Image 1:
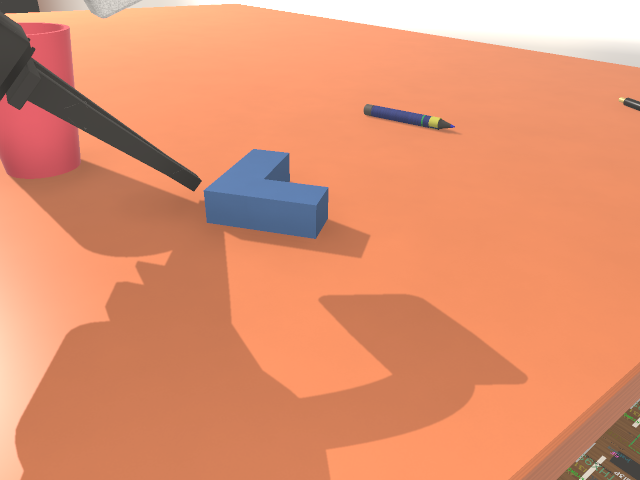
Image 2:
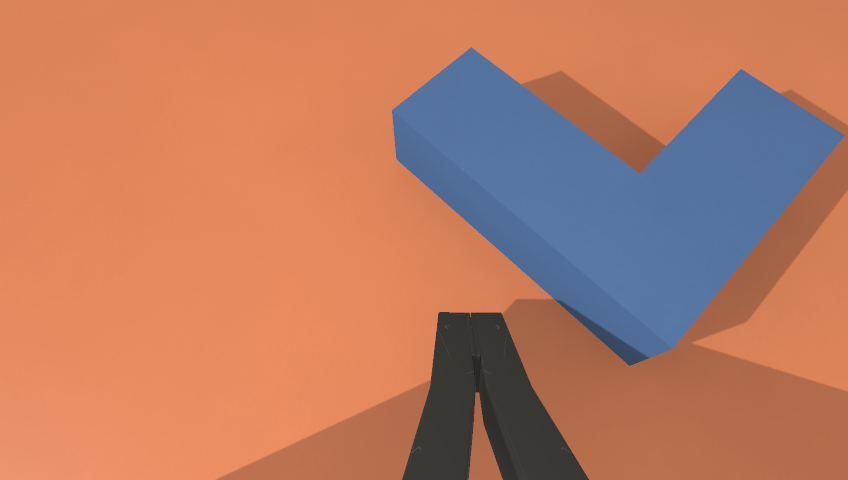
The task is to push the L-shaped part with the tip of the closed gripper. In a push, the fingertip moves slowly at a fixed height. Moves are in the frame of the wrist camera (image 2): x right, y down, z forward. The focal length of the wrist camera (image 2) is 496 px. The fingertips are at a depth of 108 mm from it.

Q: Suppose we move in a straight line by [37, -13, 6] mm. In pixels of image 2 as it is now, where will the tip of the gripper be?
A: [630, 267]

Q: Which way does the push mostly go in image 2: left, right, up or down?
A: right

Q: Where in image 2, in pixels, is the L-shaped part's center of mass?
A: [607, 192]

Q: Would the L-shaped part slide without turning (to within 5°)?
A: No.
